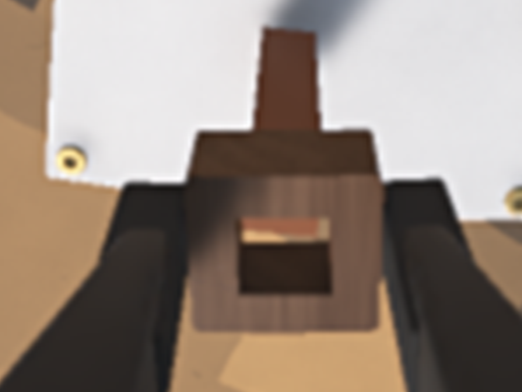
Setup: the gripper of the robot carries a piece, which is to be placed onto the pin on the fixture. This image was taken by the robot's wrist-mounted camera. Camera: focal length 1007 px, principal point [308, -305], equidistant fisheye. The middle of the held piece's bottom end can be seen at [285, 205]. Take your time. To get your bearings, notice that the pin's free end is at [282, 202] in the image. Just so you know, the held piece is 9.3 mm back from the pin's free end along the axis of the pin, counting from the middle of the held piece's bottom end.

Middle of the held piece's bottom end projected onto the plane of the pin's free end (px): [285, 174]
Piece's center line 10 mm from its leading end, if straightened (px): [284, 242]
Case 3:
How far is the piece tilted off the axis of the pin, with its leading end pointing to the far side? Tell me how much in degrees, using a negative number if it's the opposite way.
0
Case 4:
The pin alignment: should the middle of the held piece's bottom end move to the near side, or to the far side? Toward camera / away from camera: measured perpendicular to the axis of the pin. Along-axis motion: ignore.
Far side
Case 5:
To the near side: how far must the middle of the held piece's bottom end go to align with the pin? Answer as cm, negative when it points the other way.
-0.46
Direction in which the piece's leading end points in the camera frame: [-0.01, 0.01, 1.00]
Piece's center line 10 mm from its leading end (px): [284, 242]
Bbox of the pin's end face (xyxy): [240, 165, 325, 237]
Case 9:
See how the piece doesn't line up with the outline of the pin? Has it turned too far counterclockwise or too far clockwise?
counterclockwise
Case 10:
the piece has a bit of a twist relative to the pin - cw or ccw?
ccw
